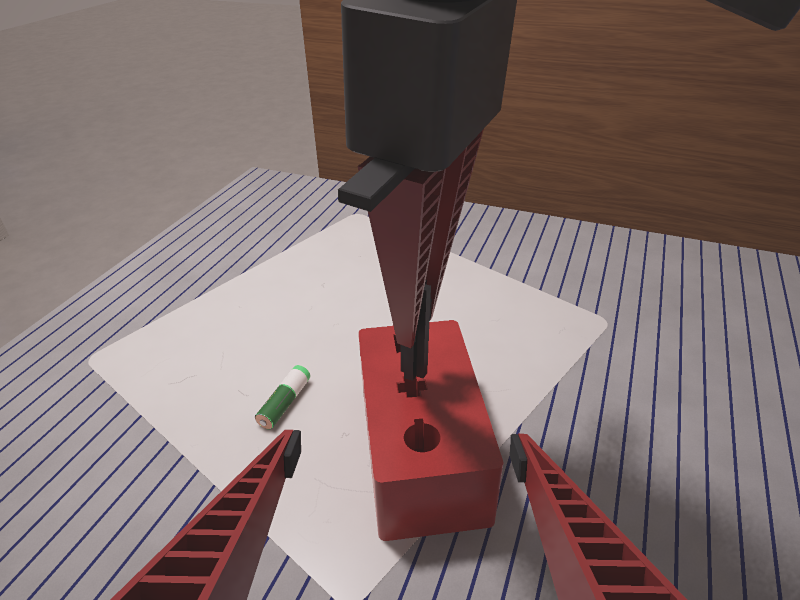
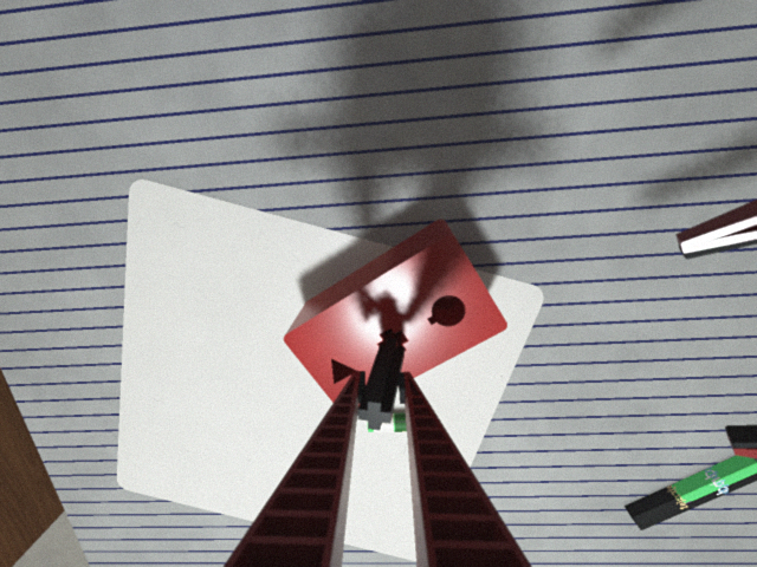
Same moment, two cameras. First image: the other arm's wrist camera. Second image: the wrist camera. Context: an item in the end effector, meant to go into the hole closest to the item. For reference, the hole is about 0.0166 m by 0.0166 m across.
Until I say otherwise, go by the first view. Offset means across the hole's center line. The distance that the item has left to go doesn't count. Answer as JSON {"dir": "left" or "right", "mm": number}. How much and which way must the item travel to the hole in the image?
{"dir": "left", "mm": 1.3}
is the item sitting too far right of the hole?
yes
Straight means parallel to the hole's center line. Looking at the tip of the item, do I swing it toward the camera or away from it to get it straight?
Away
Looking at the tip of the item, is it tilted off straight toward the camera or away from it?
Toward
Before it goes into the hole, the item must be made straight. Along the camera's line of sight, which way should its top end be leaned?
Toward the camera
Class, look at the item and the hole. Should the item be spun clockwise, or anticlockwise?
anticlockwise
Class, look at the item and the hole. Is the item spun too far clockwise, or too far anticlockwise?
clockwise
